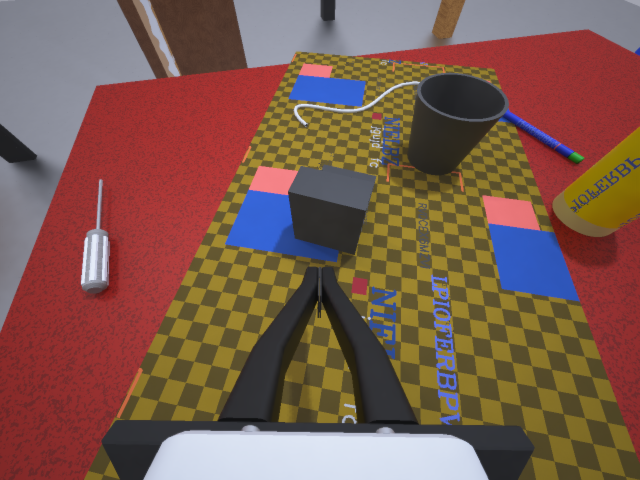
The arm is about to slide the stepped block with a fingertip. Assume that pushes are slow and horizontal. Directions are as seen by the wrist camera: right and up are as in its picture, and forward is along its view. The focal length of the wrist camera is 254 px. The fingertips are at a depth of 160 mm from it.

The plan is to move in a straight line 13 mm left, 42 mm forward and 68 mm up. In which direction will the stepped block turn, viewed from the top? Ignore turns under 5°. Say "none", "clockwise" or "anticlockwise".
clockwise
